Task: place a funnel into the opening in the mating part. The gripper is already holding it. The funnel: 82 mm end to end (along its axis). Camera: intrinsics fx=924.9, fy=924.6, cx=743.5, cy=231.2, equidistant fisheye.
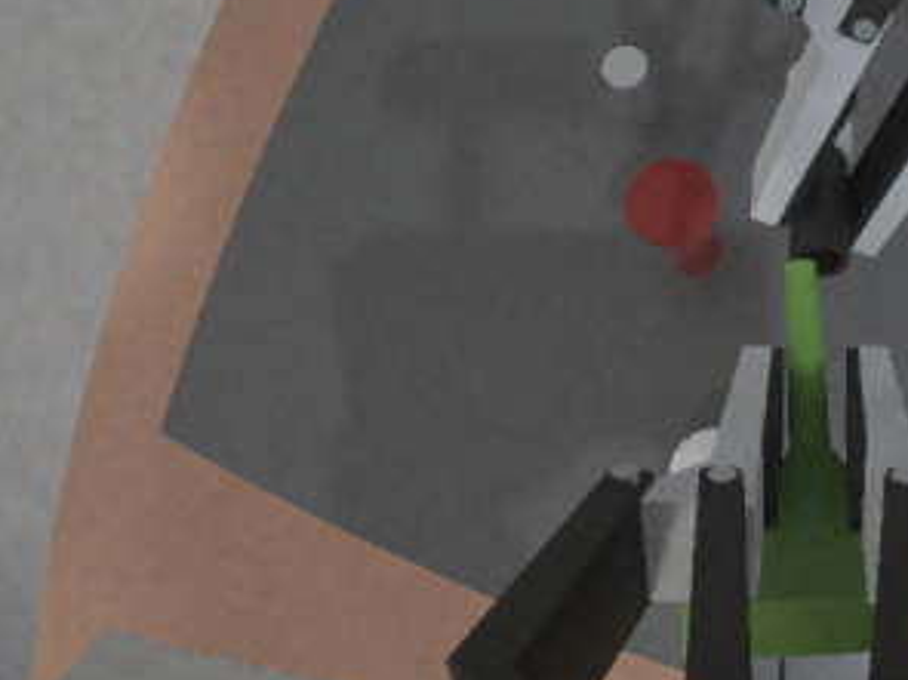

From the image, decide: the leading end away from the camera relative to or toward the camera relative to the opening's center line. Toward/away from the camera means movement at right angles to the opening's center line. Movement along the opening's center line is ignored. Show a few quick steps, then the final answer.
Leading end at (799, 265), opening at (819, 261)
Gap along the axis ≈ 2.9 mm
Pushed straight in, it lands at (800, 254)
Its miss has a component of 5.9 px toward the camera
Scale that way ≈ 2.6 px/mm
Offset = 5.9 / 2.6 = 2.3 mm
Answer: Toward
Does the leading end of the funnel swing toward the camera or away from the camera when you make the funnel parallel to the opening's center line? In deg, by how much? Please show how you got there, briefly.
If it were straight, the funnel would be seen about 55° from end-on
It's seen about 67° from end-on
Its back end leans 67 - 55 = 12° away from the camera, so its leading end points toward the camera
Answer: Away, 12°
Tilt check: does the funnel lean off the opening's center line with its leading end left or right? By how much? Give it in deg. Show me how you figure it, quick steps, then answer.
Leading end at (799, 265)
50 mm back along its center line: (812, 493)
If it were straight, that would be at (796, 480)
The difference has a component of 16.3 px right
At about 5.1 px/mm, that's 16.3 / 5.1 = 3.2 mm
Its back end leans asin(3.2 / 50) = 4° that way, so its leading end points left
Answer: Left, 4°
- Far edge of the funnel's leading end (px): (799, 271)
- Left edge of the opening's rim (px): (798, 260)
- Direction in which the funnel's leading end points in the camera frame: [-0.03, -0.91, 0.42]
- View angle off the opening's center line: 55°
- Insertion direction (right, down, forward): [0.05, -0.80, 0.60]
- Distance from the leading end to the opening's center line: 5.0 mm
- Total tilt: 12°
